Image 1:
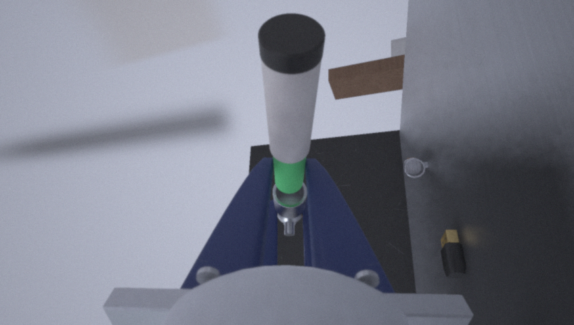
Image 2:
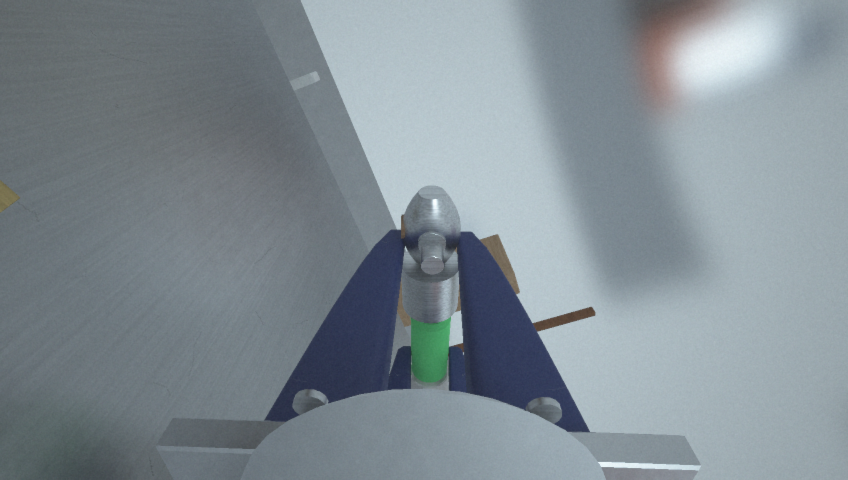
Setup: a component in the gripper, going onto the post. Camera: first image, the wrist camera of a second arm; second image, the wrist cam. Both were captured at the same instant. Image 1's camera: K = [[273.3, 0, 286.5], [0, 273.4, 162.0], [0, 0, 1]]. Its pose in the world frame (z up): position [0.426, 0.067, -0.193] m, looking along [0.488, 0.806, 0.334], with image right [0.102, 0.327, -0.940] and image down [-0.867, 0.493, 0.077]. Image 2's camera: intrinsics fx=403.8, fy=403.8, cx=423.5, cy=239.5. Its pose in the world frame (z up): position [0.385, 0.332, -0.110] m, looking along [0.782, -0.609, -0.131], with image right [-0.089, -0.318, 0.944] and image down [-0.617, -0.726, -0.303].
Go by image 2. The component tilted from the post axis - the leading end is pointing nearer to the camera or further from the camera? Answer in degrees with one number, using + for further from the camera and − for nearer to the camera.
0
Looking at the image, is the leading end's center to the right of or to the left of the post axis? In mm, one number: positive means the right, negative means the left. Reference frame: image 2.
-0.5
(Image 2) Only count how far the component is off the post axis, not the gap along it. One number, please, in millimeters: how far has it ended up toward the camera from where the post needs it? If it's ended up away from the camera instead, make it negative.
+2.4 mm
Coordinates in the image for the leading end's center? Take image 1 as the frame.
(289, 191)
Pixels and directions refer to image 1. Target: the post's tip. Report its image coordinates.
(289, 182)
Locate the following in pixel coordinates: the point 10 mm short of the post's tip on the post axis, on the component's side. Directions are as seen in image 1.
(289, 188)
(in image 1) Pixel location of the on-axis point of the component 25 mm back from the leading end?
(289, 205)
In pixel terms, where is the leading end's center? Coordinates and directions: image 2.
(430, 302)
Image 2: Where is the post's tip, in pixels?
(430, 312)
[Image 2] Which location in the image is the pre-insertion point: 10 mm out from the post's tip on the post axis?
(431, 295)
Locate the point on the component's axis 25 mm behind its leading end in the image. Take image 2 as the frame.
(430, 253)
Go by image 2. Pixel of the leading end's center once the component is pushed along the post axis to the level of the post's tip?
(429, 317)
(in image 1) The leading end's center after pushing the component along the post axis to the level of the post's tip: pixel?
(290, 185)
